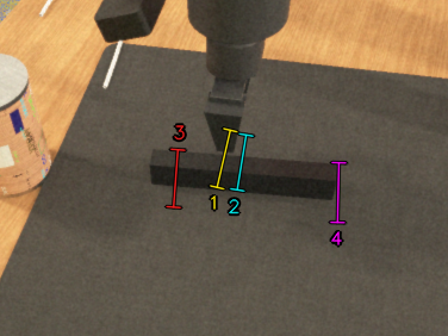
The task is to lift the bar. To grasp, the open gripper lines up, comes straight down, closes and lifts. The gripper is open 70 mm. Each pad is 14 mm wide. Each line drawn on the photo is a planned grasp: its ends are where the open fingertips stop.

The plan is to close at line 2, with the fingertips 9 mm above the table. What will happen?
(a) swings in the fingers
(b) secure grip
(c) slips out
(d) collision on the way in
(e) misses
b
